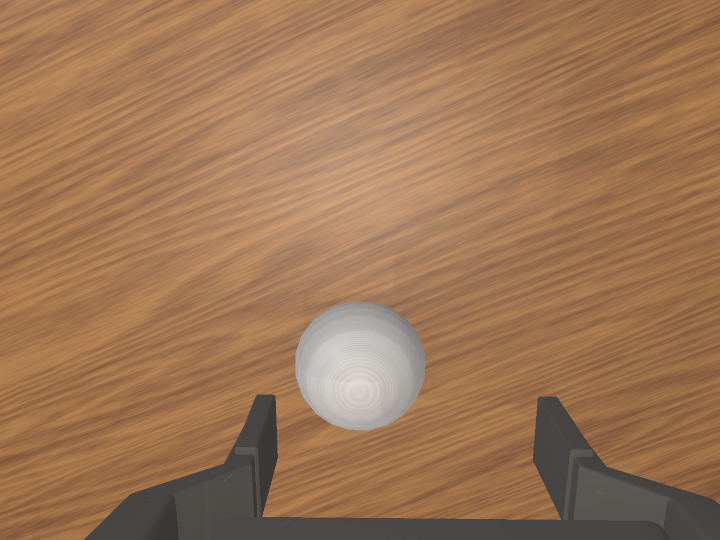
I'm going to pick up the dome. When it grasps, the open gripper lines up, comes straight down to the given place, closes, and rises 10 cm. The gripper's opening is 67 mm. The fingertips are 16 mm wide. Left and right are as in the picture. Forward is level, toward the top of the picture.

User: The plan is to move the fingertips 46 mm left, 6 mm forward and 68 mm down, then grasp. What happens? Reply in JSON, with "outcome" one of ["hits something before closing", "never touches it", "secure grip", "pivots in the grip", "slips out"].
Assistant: {"outcome": "hits something before closing"}

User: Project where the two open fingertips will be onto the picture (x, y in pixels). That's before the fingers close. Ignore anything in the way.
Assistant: [179, 317] and [359, 318]

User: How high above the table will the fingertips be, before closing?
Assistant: 11 mm

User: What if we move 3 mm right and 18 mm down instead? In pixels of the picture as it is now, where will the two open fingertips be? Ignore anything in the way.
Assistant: [295, 394] and [526, 396]

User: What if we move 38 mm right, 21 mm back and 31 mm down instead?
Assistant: [413, 437] and [623, 439]

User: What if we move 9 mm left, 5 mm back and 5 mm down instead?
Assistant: [249, 433] and [496, 435]

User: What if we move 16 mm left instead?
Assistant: [215, 426] and [472, 428]
